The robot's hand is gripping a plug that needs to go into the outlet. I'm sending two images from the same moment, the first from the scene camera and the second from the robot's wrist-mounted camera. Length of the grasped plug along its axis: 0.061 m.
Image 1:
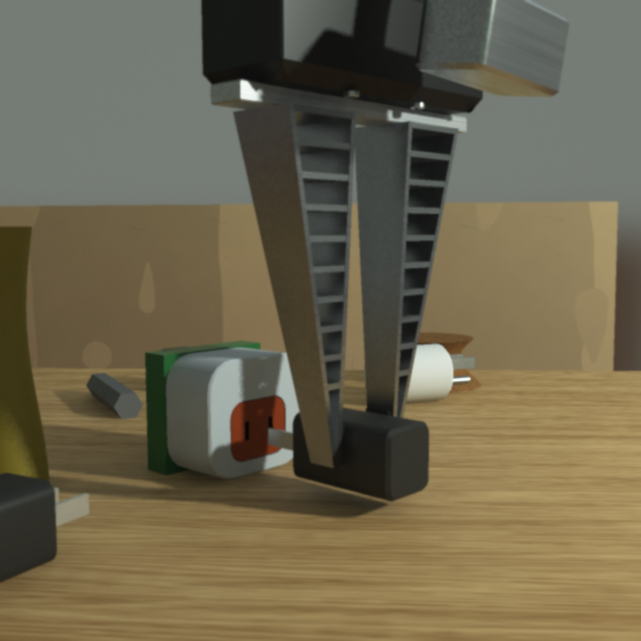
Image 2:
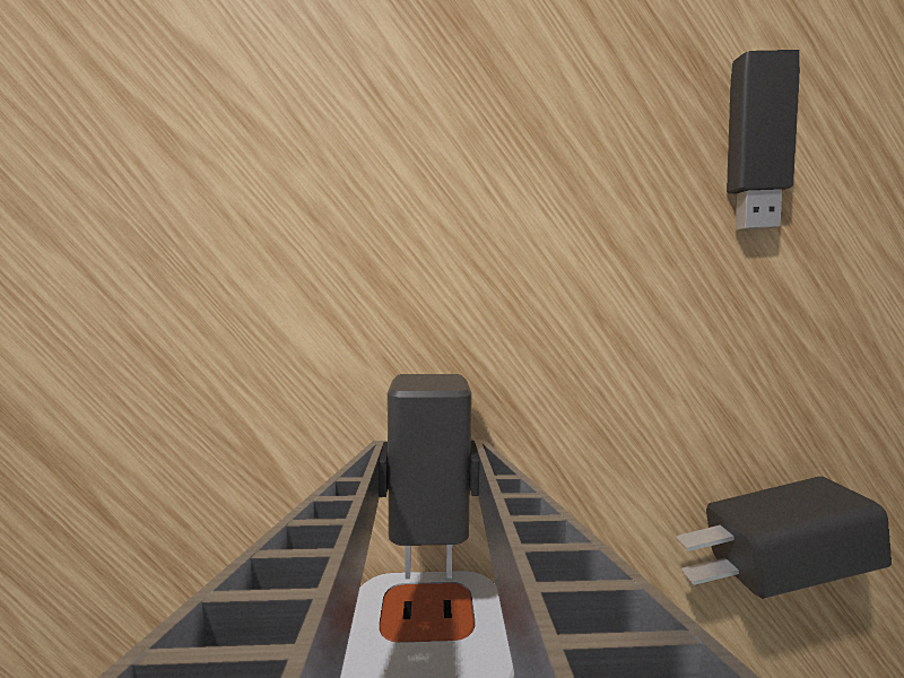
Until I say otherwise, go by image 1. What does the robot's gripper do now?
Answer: It's lined up and straight, so push it straight in.
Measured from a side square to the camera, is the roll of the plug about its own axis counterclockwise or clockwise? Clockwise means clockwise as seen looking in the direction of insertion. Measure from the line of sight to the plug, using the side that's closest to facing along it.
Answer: Counterclockwise
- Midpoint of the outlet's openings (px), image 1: (259, 428)
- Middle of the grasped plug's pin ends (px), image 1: (281, 433)
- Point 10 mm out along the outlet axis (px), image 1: (276, 432)
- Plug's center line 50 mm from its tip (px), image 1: (384, 455)
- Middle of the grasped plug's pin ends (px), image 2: (428, 572)
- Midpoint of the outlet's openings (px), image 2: (427, 609)
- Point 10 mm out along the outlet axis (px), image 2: (427, 580)
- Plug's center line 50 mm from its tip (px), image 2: (429, 418)
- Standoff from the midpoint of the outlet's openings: 12.7 mm
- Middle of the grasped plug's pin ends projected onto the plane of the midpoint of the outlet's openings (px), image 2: (428, 609)
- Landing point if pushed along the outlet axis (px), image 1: (258, 428)
